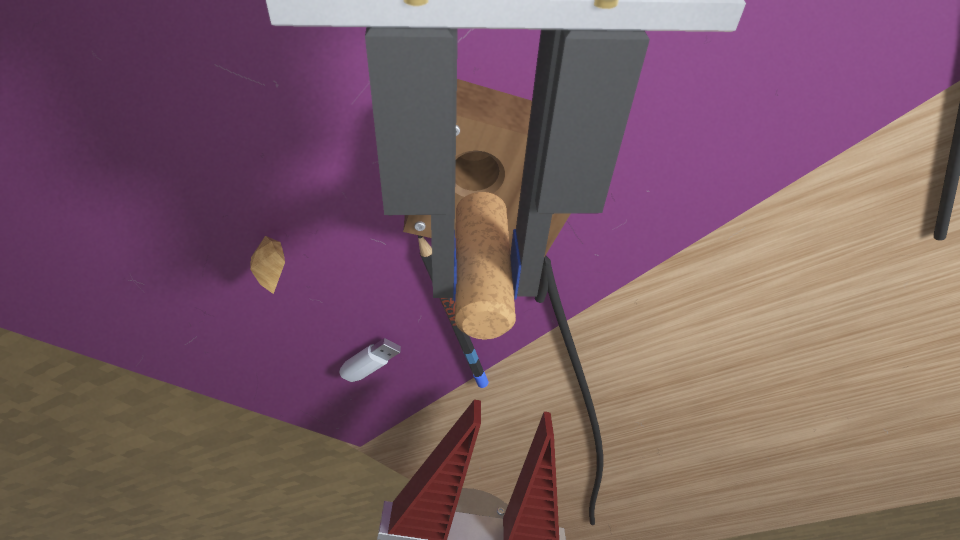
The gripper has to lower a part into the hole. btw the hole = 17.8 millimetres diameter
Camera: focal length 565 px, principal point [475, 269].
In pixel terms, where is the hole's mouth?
[475, 175]
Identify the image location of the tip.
[481, 207]
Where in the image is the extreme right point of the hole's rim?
[499, 174]
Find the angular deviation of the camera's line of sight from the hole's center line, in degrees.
38
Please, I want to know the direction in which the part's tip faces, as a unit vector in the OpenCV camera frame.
[-0.02, -0.74, 0.67]
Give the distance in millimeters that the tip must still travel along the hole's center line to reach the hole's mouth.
17.6 mm
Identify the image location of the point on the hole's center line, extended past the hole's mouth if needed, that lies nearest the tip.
[476, 207]
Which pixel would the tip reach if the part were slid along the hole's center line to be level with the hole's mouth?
[479, 175]
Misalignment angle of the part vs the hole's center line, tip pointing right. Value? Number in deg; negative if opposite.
0
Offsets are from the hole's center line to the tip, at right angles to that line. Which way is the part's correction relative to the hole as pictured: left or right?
Left
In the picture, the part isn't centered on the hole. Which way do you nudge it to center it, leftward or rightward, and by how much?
Leftward, 1.6 mm
